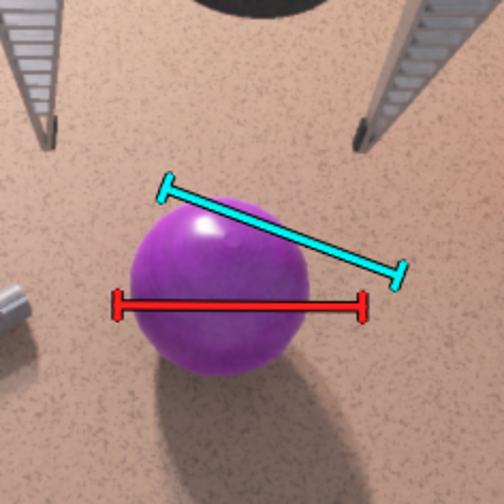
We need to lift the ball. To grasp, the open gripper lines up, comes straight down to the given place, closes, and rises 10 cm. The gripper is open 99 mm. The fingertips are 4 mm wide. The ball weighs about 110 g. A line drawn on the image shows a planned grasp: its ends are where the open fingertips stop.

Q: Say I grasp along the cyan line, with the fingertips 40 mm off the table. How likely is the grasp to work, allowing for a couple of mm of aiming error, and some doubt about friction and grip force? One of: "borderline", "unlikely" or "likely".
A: unlikely
